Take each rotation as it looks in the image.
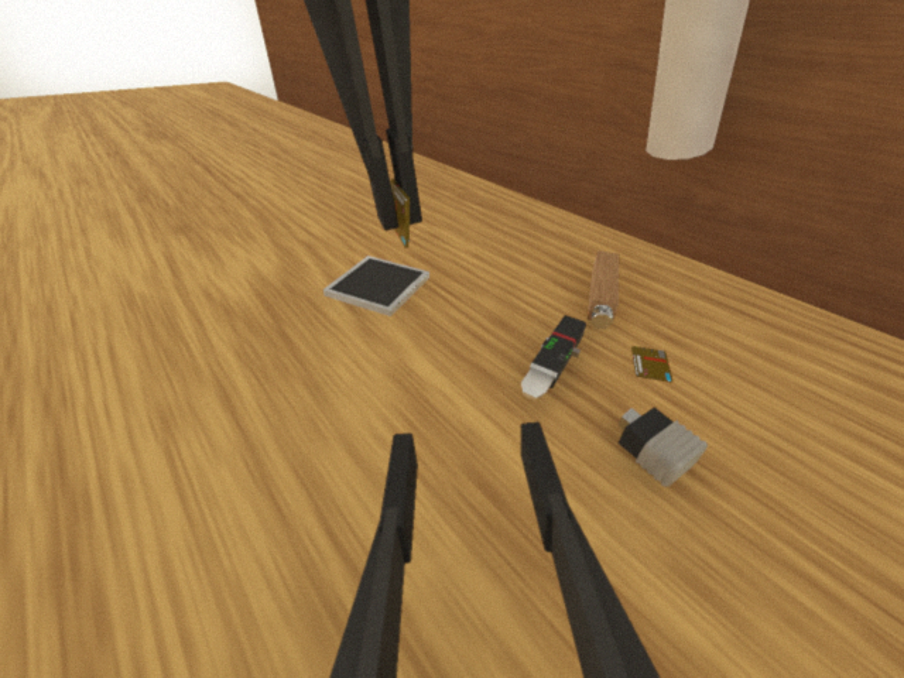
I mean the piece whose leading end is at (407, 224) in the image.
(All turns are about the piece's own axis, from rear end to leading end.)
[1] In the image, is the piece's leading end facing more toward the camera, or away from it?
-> Toward

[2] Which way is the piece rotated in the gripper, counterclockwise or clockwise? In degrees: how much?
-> Clockwise, 10.6 degrees

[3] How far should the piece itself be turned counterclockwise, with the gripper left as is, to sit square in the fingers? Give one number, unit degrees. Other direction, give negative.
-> 10.6
